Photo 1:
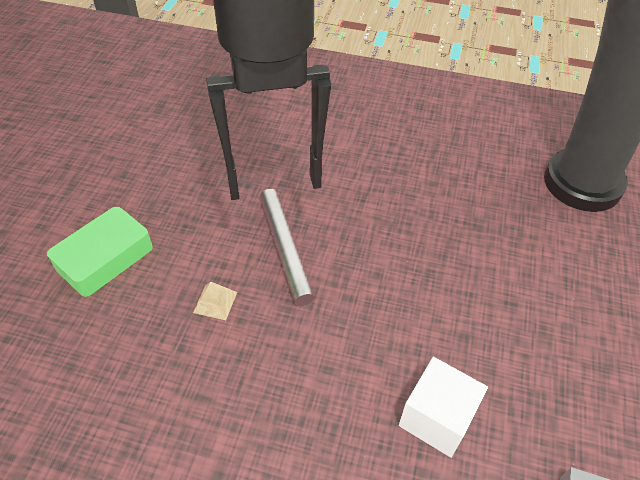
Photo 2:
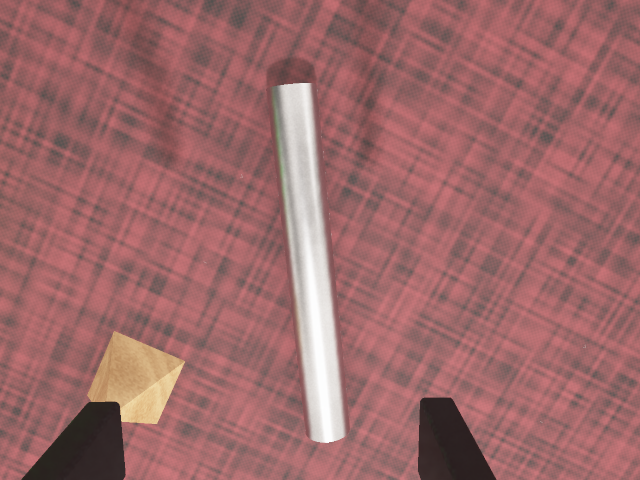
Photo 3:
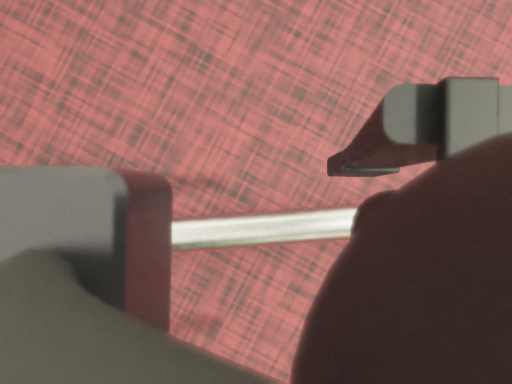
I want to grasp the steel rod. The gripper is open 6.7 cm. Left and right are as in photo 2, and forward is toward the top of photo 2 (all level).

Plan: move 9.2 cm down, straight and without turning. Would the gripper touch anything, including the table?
No.

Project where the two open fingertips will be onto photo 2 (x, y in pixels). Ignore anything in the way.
(206, 310) and (372, 308)

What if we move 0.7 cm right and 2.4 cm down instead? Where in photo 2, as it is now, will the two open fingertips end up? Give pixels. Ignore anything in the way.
(181, 389) and (427, 386)

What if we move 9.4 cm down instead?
(206, 309) and (372, 307)
